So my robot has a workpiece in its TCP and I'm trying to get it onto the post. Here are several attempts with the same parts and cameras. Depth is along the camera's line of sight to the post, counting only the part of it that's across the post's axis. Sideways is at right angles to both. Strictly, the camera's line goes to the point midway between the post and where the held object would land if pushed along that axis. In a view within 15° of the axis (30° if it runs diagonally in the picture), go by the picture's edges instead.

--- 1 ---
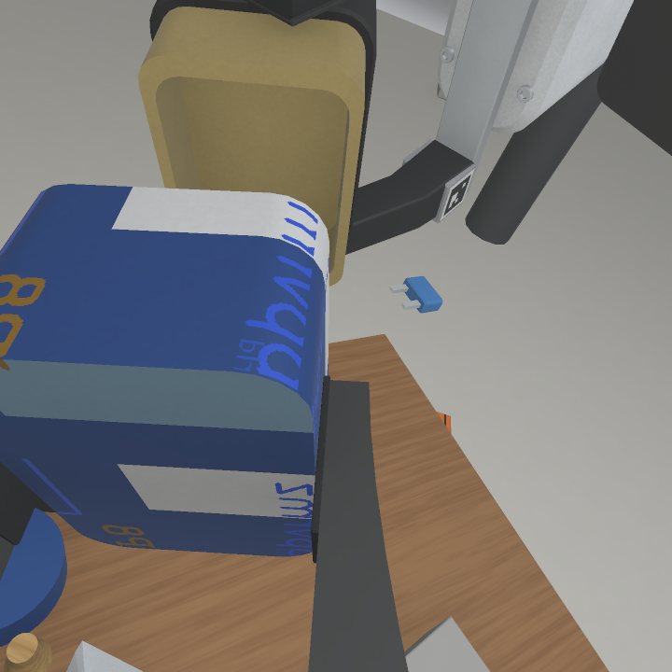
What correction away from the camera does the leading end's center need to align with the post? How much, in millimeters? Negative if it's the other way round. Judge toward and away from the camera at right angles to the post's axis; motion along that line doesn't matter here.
-5
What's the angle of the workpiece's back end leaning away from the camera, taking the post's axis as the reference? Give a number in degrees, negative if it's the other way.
-5
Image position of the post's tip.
[259, 197]
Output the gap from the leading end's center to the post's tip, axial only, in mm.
29 mm

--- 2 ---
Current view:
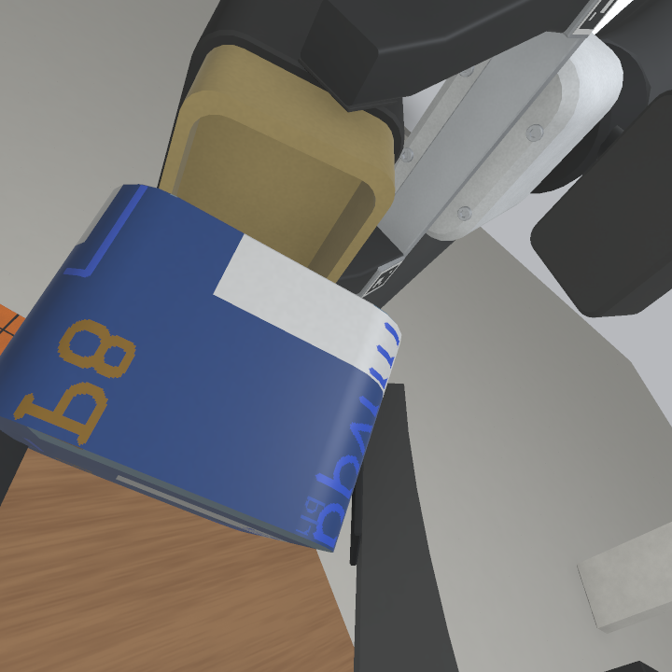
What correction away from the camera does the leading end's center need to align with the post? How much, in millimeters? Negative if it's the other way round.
0
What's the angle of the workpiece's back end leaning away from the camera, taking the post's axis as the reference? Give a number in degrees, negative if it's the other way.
+17
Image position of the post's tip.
[249, 248]
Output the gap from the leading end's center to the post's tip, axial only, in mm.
19 mm

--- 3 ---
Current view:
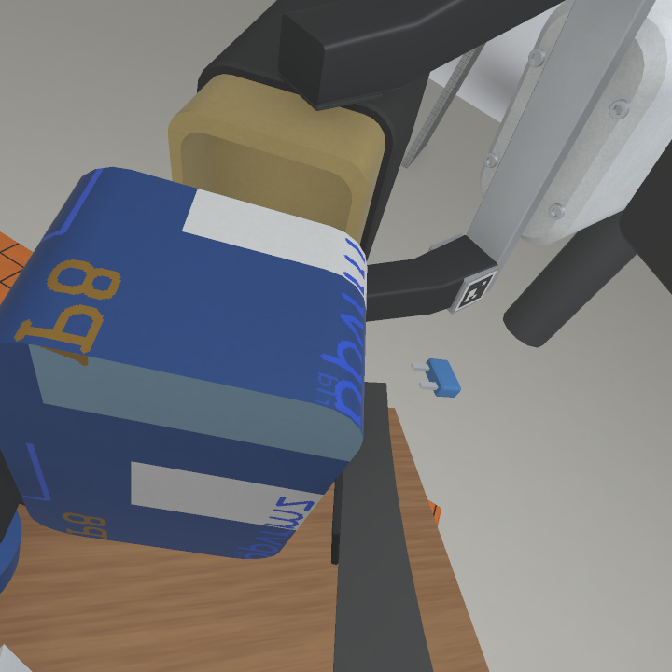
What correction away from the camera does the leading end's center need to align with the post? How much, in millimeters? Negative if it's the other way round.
+3
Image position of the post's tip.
[260, 253]
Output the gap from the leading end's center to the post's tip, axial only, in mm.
24 mm

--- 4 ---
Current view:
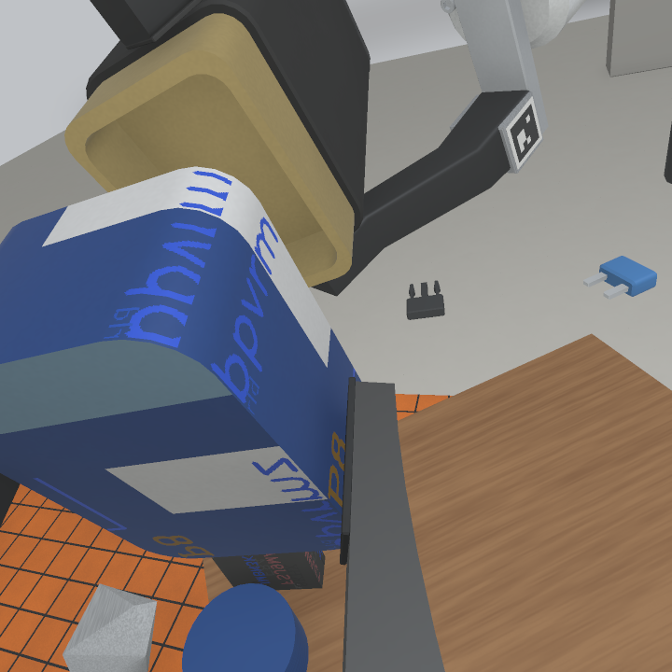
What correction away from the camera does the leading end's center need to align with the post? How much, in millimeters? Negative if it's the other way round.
-3
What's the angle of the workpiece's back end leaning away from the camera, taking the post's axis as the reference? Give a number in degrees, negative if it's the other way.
0
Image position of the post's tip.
[221, 209]
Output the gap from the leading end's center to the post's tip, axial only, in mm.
29 mm

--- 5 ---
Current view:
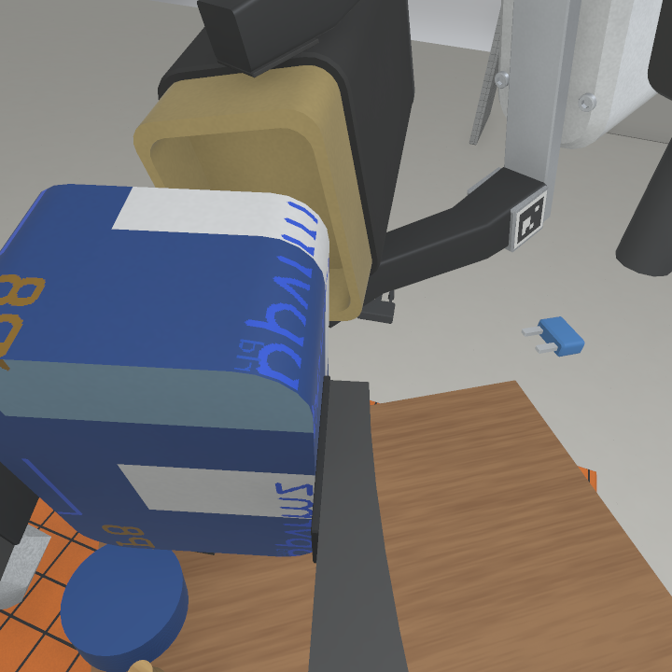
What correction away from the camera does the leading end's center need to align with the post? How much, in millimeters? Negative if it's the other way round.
+3
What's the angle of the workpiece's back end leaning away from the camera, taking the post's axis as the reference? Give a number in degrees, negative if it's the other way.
-4
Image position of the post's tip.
[260, 236]
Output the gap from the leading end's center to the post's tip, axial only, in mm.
28 mm

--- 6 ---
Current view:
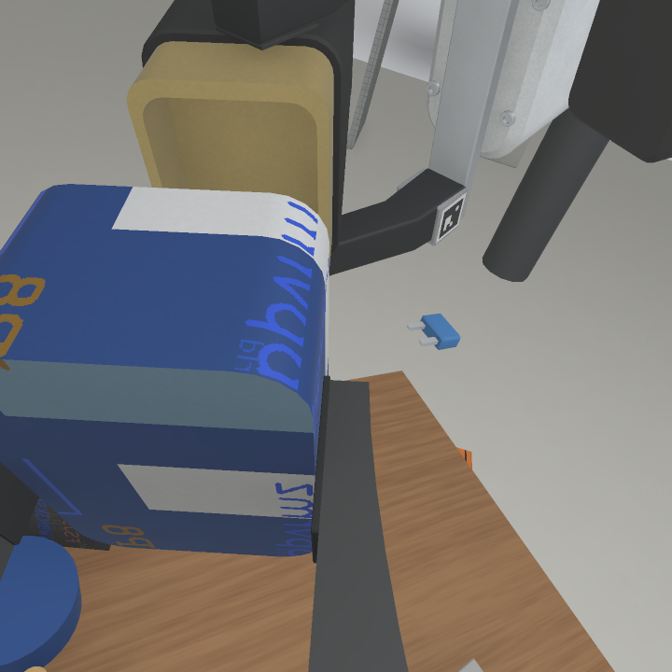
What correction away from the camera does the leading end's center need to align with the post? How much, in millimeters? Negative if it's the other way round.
0
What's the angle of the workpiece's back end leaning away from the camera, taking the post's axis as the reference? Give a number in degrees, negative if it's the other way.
0
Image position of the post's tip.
[242, 208]
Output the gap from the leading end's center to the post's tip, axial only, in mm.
34 mm

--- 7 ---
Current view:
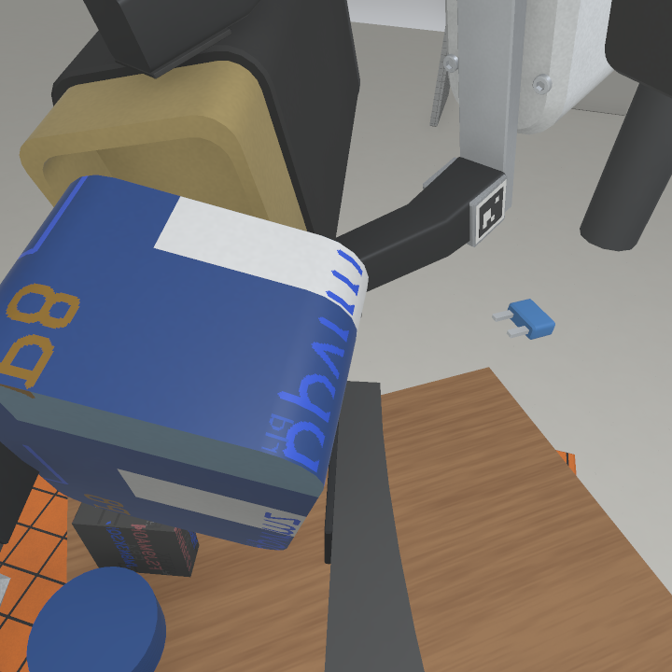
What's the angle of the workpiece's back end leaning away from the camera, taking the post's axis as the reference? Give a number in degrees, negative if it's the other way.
+6
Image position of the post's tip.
[187, 259]
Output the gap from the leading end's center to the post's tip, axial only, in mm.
13 mm

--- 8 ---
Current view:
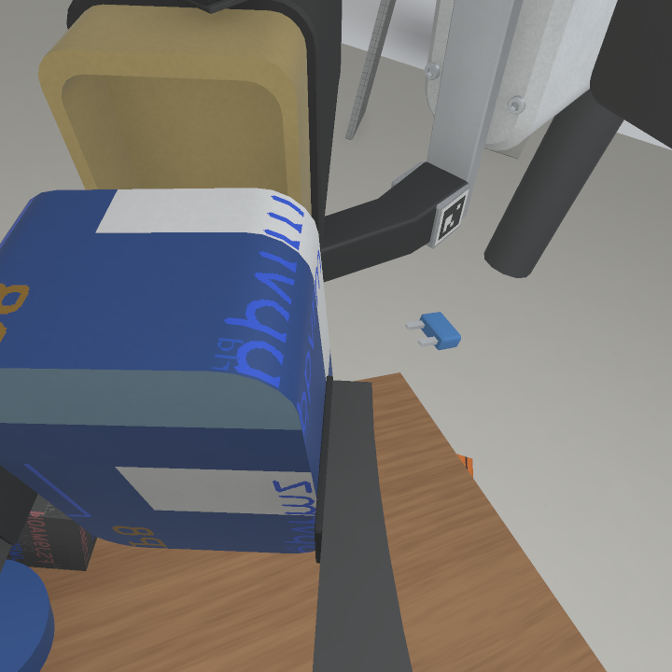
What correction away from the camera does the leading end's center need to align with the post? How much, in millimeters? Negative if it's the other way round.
-9
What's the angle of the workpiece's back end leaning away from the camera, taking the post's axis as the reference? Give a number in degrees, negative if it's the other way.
0
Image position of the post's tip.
[197, 213]
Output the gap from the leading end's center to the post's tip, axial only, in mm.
17 mm
